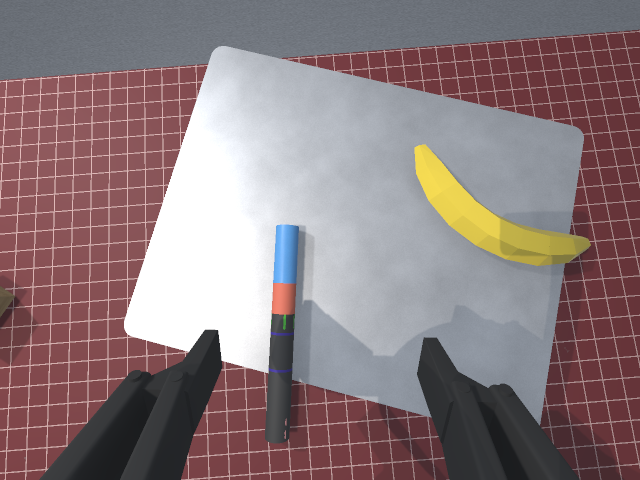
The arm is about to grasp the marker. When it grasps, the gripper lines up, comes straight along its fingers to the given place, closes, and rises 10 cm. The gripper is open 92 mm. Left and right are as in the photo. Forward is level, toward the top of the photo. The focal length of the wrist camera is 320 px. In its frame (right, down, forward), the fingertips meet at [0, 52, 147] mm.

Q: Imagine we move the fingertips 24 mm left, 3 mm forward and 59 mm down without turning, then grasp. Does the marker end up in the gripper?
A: No.

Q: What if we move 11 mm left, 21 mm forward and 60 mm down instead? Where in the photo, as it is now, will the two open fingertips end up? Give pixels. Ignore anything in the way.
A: [233, 297] and [373, 302]

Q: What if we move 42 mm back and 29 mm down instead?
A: [234, 420] and [406, 426]

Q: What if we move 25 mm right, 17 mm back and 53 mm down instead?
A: [287, 360] and [436, 365]

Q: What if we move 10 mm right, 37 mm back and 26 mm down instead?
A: [251, 411] and [426, 417]

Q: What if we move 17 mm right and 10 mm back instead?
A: [257, 372] and [459, 379]

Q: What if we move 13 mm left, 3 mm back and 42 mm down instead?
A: [220, 339] and [376, 344]

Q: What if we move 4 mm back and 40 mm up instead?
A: [182, 385] and [457, 395]

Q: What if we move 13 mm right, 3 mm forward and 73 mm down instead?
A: [272, 323] and [406, 328]
